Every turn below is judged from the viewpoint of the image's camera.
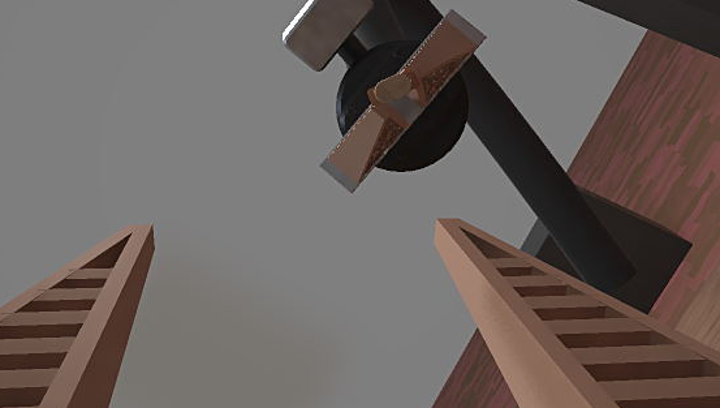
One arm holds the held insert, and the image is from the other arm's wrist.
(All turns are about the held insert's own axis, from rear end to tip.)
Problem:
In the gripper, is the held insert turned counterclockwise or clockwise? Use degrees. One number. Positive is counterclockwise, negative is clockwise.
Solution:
-27
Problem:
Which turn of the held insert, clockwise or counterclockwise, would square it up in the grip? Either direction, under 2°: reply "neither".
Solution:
counterclockwise
